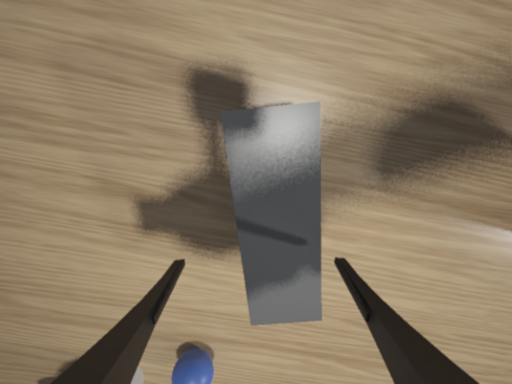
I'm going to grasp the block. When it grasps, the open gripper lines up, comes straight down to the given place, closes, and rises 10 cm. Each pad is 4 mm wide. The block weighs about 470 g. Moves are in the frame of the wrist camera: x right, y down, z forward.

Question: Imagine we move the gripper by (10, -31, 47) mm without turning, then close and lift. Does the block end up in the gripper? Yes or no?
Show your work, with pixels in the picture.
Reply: Open fingertips: (215, 207) and (326, 205)
Their height above the table: 17 mm
Way in: clear.
The fingers overlap it by 45 mm from their tips.
Width at the pads: 53 mm
Once gripped, the pads press on it about 5° from head-on.
Weight: about 470 g
Center of mass: (275, 213), 2 mm horizontally from the middle of where it's gripped
The pads can hold that.
Answer: Yes
